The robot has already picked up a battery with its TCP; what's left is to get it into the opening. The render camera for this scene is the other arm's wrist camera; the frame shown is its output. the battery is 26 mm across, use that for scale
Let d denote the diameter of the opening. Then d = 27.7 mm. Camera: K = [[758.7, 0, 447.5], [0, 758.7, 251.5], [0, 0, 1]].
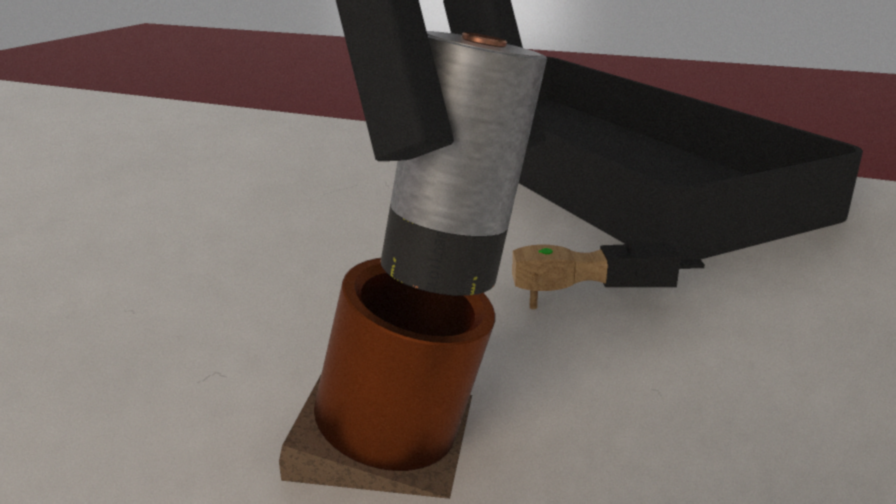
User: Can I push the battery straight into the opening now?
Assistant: No. Swing the battery's rear end 4.6° right and 6.5° to the near side, pivoting on its tip. Move the battery 2.3 mm left and 5.2 mm to the far side. Then slide it straight in.
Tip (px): [438, 271]
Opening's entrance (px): [420, 296]
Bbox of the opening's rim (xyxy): [362, 265, 477, 331]
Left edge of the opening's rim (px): [363, 280]
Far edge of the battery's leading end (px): [443, 252]
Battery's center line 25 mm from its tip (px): [459, 163]
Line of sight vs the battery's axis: 68.6°
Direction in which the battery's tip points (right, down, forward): [-0.19, 0.92, 0.34]
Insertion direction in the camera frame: [-0.25, 0.86, 0.44]
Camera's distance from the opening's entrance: 17.8 cm
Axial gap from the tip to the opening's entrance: 10.5 mm
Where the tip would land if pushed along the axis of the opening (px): [426, 310]
